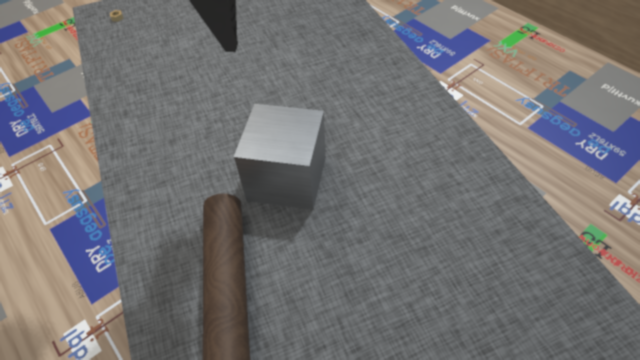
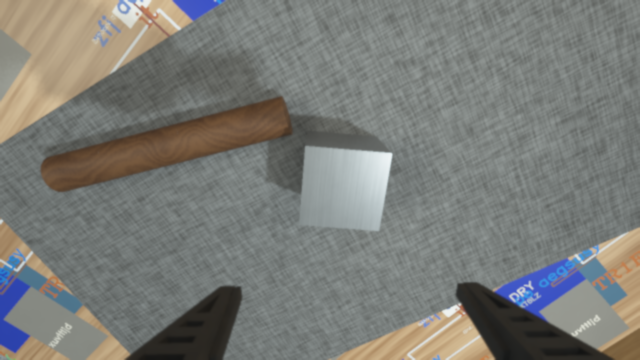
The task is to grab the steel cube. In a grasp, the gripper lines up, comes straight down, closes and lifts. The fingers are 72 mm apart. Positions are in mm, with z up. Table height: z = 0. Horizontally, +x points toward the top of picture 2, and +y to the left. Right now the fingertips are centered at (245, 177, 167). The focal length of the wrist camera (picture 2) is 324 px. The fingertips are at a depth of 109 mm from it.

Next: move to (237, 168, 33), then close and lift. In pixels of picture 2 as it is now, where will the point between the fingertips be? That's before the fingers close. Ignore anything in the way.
(343, 182)

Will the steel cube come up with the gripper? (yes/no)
yes

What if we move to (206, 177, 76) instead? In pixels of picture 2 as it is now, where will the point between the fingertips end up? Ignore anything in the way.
(333, 250)

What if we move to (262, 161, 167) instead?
(401, 245)

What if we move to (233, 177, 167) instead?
(348, 319)
